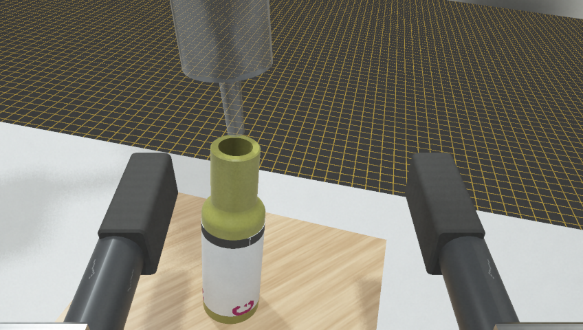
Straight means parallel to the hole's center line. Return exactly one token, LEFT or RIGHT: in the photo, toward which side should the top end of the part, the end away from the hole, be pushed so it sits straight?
RIGHT
